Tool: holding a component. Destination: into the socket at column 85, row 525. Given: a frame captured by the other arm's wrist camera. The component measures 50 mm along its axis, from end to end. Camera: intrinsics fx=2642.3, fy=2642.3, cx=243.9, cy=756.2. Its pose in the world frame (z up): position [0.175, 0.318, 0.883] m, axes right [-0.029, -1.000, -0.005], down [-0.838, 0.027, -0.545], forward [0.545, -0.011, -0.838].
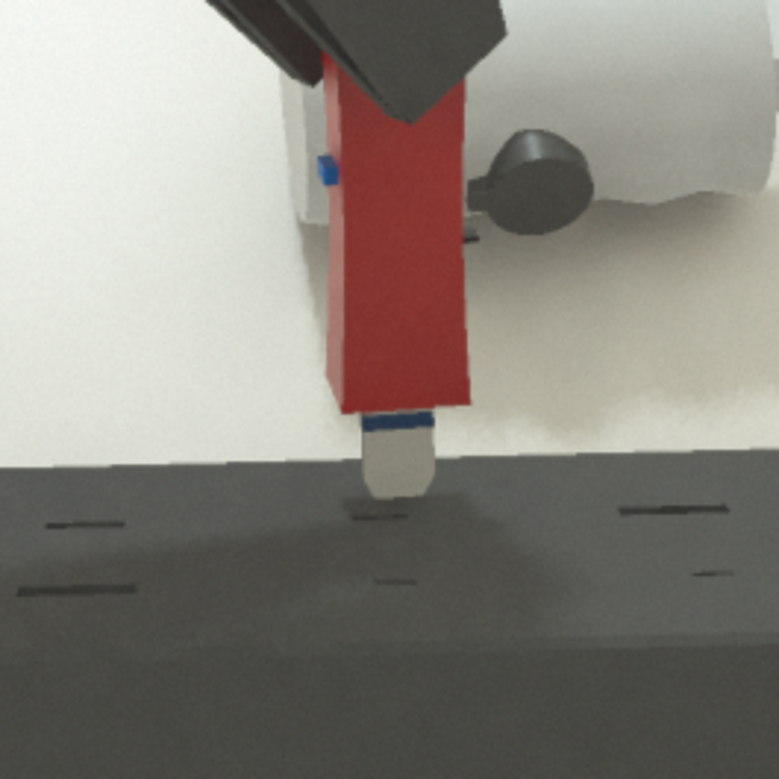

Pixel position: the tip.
(398, 495)

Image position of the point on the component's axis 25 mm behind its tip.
(393, 136)

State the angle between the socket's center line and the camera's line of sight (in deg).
74 degrees

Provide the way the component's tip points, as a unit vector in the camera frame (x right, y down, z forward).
[0.04, 0.89, 0.46]

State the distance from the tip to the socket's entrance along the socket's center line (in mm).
0.2 mm

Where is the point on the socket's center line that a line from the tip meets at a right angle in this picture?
(84, 521)

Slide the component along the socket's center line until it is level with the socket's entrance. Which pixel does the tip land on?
(398, 498)

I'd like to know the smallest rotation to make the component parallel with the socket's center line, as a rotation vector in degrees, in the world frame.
[1, 6, -1]

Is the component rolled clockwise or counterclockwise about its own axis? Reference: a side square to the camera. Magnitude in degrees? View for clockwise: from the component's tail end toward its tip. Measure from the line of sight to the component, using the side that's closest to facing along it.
Counterclockwise, 9 degrees

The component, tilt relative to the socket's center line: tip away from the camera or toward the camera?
Away

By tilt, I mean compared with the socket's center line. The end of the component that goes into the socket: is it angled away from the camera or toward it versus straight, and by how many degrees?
Away from the camera, 6°

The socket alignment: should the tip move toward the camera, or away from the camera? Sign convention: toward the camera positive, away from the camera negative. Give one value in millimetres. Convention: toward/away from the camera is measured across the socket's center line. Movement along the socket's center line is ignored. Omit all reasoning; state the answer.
4.8

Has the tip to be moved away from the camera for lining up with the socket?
No

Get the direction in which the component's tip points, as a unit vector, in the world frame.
[-0.50, -0.02, -0.87]

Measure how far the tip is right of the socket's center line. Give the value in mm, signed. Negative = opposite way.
21.5

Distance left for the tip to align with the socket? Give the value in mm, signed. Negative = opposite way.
21.5
